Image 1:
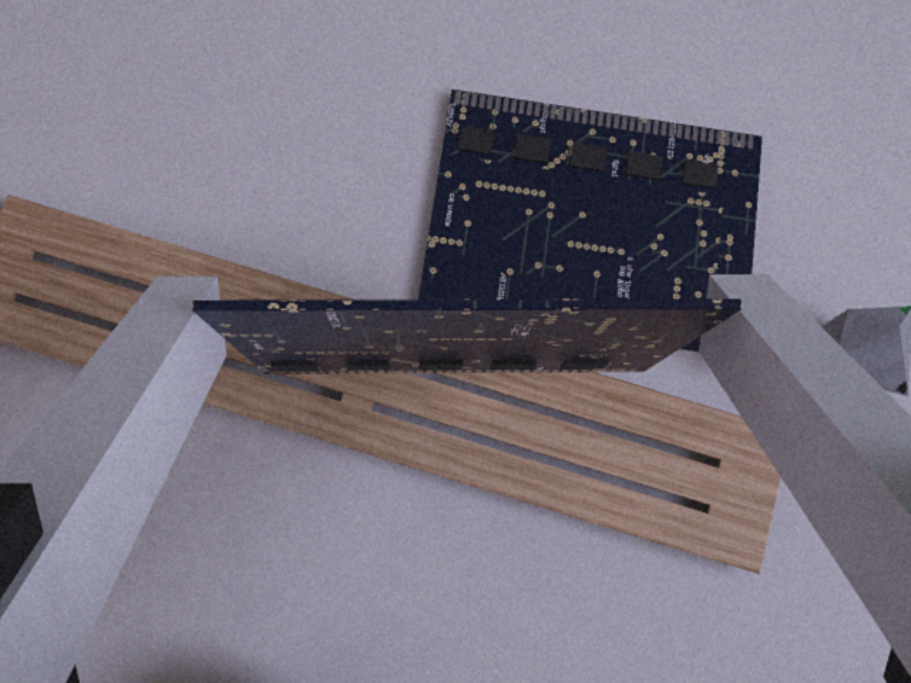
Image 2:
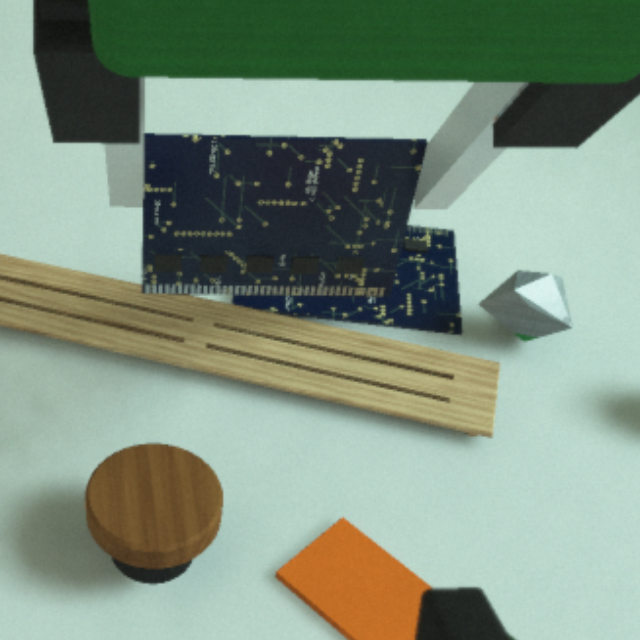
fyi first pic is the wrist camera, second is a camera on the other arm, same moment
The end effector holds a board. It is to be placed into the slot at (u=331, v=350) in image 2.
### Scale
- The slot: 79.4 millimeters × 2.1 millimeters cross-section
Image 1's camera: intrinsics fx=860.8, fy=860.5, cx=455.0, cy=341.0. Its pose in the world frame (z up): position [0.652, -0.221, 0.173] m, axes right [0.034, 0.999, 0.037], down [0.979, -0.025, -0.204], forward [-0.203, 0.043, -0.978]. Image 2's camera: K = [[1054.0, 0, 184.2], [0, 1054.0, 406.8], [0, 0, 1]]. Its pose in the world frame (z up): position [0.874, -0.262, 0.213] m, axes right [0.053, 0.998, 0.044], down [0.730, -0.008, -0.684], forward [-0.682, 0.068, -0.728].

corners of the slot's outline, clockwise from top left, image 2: (218, 323), (449, 374), (449, 378), (216, 327)
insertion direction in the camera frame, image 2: [-0.04, 0.68, 0.73]
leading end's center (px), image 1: (455, 369)
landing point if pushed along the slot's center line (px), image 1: (453, 382)
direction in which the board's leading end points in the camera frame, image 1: [-0.04, 0.19, 0.98]
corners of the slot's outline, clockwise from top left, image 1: (392, 359), (716, 457), (713, 466), (390, 368)
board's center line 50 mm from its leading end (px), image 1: (467, 315)
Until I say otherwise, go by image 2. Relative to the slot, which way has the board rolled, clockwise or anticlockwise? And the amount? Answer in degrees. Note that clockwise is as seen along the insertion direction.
anticlockwise, 17°
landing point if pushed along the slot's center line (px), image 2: (260, 334)
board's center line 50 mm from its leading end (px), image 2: (283, 160)
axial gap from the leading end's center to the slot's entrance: 17.7 mm
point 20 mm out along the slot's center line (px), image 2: (340, 304)
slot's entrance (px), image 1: (552, 412)
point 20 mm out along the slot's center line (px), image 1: (566, 400)
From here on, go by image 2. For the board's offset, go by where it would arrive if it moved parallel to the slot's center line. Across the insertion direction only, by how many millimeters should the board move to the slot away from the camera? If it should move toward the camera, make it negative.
-2.1 mm
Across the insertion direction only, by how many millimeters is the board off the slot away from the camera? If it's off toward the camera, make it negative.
+2.1 mm
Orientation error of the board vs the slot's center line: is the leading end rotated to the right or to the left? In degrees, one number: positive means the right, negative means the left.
0
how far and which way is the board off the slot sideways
23.6 mm left
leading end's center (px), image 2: (266, 294)
